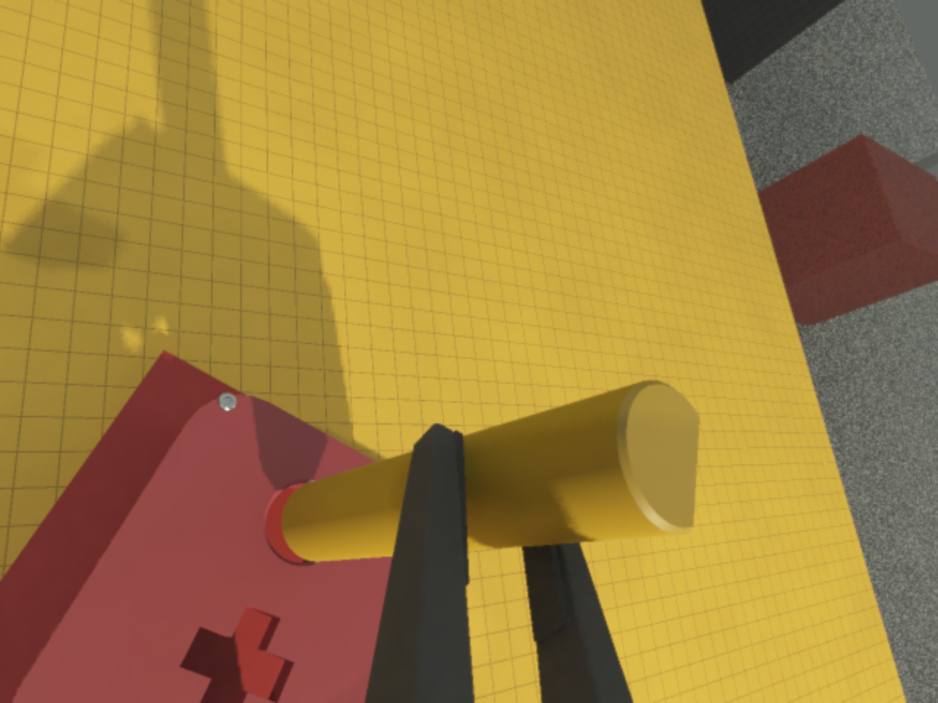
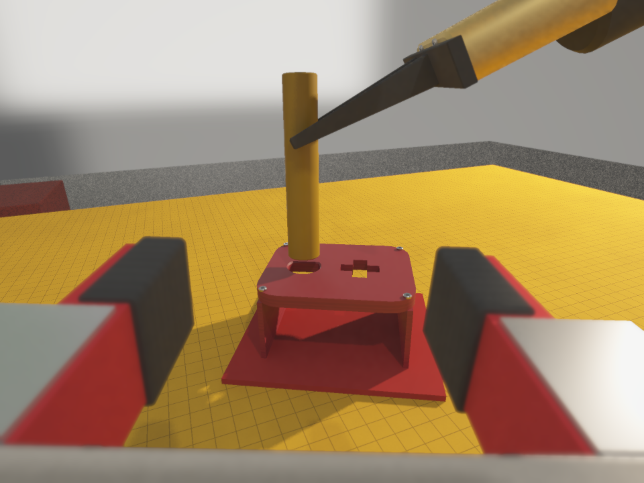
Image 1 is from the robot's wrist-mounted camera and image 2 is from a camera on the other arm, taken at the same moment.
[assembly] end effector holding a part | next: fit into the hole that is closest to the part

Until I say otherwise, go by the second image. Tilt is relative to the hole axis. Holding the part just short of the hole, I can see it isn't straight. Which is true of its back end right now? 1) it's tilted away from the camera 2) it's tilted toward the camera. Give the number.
1
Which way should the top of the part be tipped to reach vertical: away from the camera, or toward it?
toward
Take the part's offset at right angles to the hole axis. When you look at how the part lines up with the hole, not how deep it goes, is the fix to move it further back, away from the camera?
No
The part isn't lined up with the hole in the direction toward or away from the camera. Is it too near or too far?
Too far
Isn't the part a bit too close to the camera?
No
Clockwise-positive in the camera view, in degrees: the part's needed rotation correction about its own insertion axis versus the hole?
4°
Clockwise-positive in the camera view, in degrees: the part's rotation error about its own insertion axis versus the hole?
-4°
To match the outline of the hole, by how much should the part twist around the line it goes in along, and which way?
Clockwise, 4°.
